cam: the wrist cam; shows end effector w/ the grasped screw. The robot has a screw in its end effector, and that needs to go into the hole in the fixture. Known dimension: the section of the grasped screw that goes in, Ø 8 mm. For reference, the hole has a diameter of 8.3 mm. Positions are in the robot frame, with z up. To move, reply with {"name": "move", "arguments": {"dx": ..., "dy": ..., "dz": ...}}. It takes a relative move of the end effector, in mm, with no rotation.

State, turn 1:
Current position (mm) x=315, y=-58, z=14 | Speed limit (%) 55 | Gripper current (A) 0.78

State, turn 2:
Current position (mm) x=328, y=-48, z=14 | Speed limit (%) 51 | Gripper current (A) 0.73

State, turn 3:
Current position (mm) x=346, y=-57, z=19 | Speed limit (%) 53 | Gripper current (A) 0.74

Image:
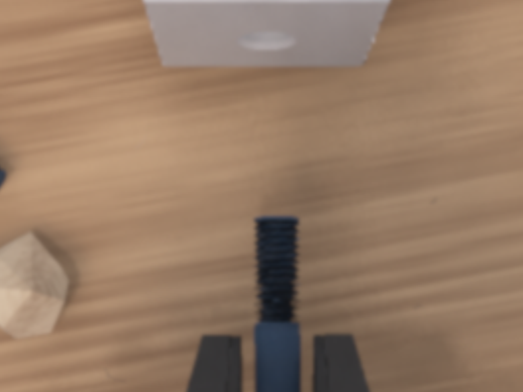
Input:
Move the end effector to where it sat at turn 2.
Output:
{"name": "move", "arguments": {"dx": -18, "dy": 9, "dz": -5}}
